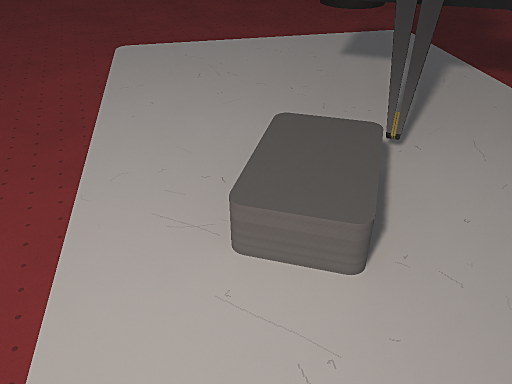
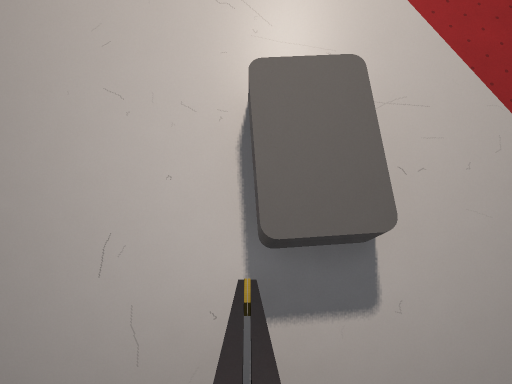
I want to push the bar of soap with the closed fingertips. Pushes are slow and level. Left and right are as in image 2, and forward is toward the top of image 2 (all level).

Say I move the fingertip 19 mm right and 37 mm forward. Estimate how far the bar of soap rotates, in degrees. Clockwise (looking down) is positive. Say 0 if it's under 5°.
0
